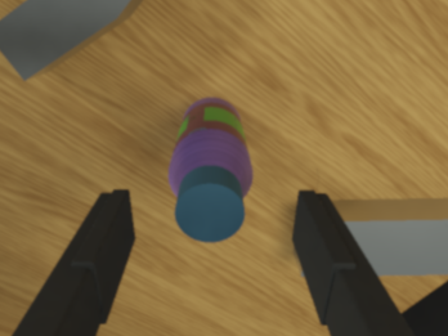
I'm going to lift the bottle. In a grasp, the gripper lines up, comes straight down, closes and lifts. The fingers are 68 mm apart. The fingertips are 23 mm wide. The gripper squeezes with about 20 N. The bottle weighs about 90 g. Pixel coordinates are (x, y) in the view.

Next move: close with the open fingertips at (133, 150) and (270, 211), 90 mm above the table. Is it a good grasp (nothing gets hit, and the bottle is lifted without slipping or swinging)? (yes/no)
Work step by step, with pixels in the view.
Way in: clear.
The fingers overlap it by 20 mm from their tips.
Width at the pads: 29 mm
Once gripped, the pads press on it about 15° from head-on.
Weight: about 90 g
Center of mass: (211, 154), 2 mm horizontally from the middle of where it's gripped
The pads can hold that.
Answer: yes
